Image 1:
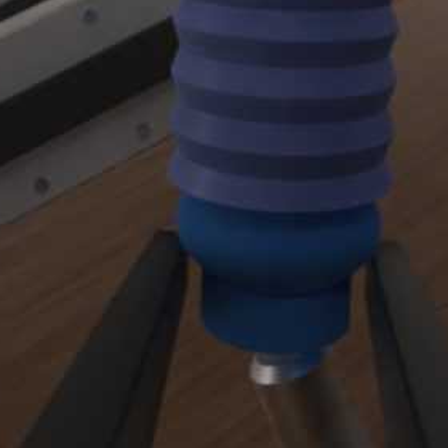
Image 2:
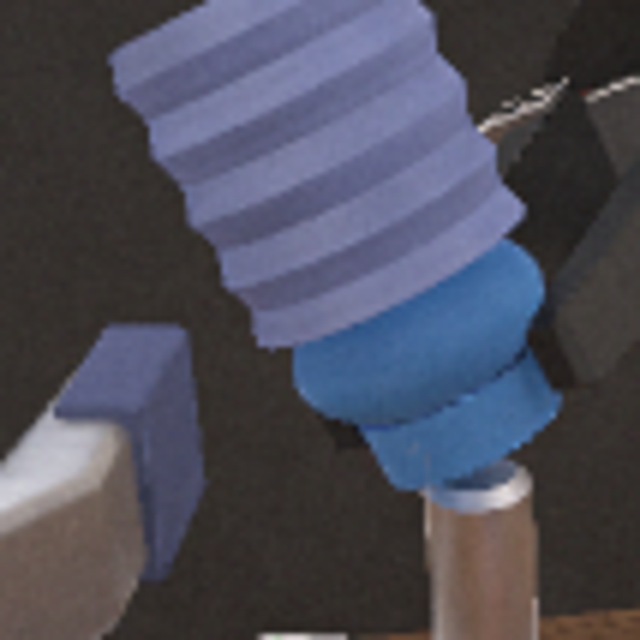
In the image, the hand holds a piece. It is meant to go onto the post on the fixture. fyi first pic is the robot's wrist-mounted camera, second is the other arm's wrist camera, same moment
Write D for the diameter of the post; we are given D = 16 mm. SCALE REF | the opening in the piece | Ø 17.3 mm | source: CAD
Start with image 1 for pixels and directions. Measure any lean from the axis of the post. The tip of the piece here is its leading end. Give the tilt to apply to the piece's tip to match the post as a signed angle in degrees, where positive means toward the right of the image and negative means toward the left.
+24°

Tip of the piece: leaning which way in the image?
Left

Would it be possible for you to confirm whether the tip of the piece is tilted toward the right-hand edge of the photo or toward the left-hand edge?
It is tilted toward the left-hand edge.
